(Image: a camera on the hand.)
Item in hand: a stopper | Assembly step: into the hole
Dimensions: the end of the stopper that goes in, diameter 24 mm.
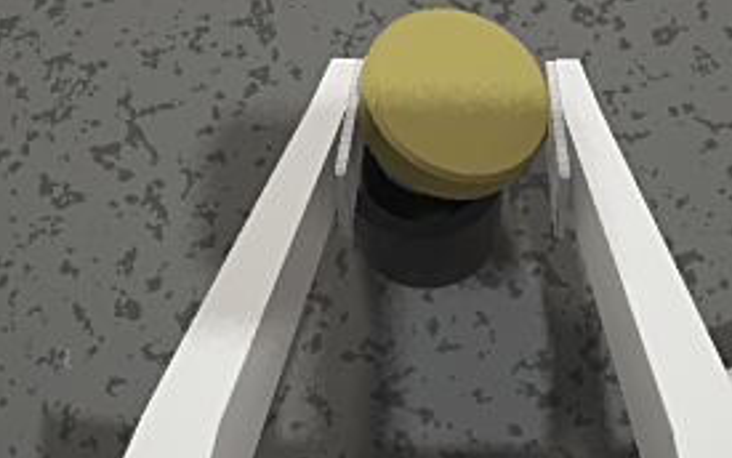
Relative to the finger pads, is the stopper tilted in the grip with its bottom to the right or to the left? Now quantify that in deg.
left, 19°

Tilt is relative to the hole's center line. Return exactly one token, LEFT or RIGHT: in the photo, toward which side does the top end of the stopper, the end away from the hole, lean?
RIGHT

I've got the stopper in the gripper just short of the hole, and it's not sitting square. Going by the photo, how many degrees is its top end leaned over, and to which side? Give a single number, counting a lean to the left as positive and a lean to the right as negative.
-19°
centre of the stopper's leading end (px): [420, 148]
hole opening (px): [422, 164]
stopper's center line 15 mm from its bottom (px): [446, 112]
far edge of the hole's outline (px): [419, 110]
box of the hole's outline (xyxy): [360, 110, 486, 221]
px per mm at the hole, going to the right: 5.2
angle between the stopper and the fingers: 66°
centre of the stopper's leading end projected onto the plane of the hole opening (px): [422, 164]
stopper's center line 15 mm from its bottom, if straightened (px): [417, 107]
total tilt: 19°
